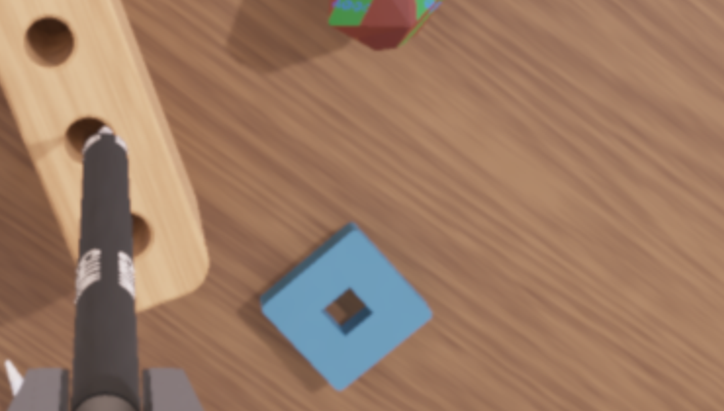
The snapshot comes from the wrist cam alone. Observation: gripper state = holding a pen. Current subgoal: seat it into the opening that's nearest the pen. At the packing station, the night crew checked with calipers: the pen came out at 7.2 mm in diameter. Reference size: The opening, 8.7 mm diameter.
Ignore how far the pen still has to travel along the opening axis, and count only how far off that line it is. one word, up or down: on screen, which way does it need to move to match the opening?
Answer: down
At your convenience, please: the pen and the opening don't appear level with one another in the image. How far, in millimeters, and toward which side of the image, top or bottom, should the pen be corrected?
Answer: Toward the bottom, 4 mm
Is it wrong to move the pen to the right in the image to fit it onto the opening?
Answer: Yes
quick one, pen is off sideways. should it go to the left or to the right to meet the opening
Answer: to the left
